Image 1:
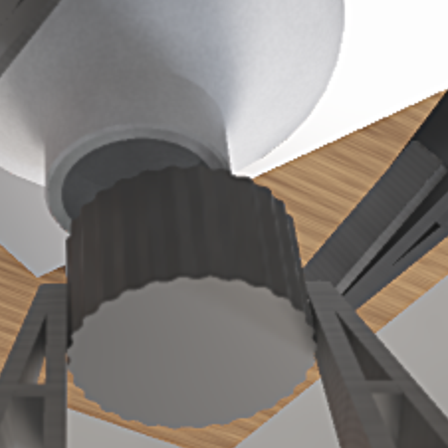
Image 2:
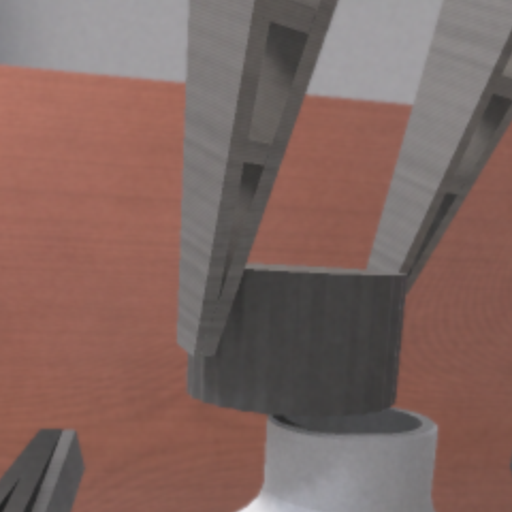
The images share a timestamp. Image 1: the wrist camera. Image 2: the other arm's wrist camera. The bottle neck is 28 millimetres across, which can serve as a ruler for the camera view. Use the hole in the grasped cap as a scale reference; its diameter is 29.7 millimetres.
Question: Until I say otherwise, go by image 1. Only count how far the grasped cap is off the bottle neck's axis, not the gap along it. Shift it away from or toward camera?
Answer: Toward
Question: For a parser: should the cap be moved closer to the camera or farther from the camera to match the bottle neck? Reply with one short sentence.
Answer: It should be moved closer to the camera.
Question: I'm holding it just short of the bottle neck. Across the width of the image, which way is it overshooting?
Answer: To the right.
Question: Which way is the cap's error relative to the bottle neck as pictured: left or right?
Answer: Right
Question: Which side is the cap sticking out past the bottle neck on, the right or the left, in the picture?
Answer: right
